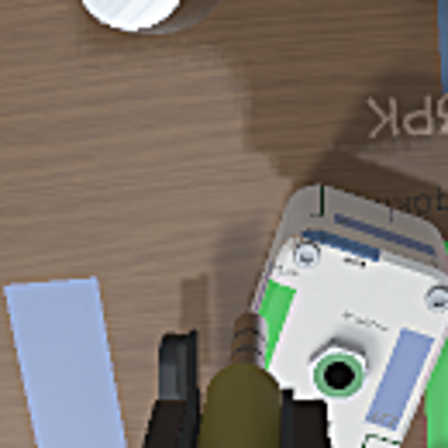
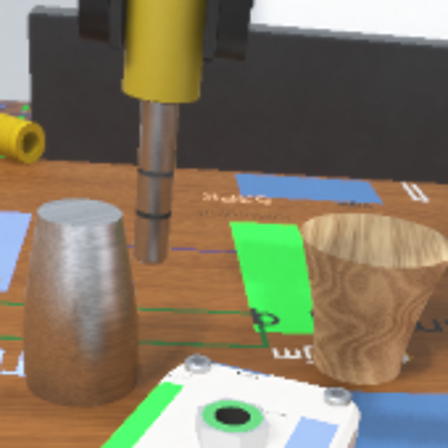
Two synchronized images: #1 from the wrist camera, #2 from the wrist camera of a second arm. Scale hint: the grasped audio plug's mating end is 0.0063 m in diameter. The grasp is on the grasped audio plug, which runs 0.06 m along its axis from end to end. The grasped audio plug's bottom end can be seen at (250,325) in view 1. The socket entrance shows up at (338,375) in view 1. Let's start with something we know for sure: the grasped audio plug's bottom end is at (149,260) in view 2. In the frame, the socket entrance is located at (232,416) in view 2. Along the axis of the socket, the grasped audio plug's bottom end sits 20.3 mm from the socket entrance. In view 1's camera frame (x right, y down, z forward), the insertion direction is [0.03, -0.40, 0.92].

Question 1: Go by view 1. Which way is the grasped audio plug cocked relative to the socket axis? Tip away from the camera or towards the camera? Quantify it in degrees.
towards, 1°

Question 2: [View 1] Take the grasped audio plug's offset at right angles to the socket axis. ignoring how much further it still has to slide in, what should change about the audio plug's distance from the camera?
make it farther
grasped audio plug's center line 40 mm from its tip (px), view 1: (241,427)
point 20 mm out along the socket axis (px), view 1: (339,418)
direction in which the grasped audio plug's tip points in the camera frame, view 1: [-0.01, -0.42, 0.91]
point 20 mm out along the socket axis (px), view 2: (241,314)
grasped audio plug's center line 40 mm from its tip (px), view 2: (165,28)
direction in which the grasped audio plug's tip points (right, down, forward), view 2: [-0.12, 0.84, 0.53]
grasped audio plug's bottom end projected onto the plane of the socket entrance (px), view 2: (146,357)
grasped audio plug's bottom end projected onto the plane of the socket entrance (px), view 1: (257,287)

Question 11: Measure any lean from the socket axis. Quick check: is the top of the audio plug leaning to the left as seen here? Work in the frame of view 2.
No.
